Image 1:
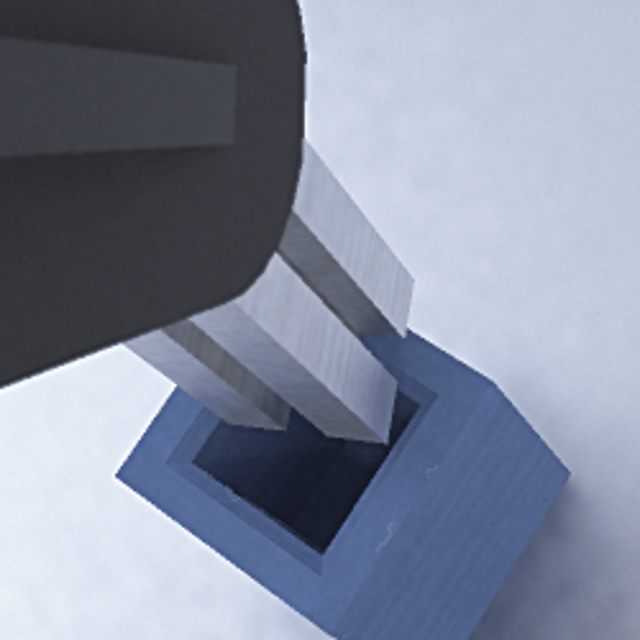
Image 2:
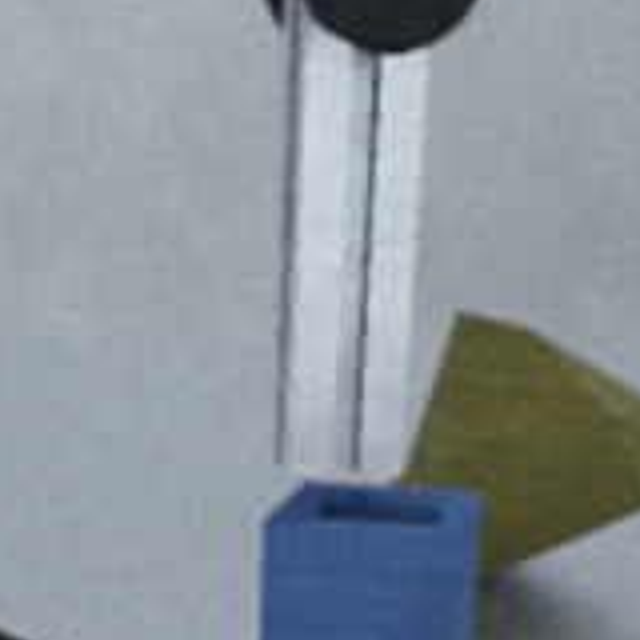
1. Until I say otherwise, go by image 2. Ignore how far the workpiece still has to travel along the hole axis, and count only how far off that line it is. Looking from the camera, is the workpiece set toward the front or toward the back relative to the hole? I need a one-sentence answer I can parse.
It is set toward the back.
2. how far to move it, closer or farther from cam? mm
closer, 1 mm
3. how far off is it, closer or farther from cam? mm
farther, 1 mm
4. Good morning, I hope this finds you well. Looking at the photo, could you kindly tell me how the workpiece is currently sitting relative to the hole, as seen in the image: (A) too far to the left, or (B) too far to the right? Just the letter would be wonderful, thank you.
A
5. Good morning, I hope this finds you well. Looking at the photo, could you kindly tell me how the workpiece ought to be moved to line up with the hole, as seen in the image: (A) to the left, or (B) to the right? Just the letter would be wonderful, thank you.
B
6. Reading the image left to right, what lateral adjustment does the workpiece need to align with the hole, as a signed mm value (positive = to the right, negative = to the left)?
+4 mm
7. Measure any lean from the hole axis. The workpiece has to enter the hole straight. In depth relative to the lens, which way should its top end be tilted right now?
Toward the lens
